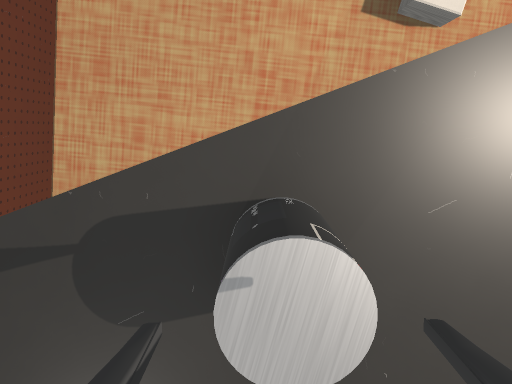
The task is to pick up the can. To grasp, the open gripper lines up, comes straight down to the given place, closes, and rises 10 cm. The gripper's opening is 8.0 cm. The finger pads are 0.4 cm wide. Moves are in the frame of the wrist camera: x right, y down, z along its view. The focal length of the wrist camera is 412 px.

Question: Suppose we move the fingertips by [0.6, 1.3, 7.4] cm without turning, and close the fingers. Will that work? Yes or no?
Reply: Yes

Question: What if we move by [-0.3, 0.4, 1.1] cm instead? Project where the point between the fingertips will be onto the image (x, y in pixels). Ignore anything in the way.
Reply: [280, 328]

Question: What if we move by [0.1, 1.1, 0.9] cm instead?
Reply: [292, 350]

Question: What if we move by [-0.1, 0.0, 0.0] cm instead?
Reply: [287, 326]
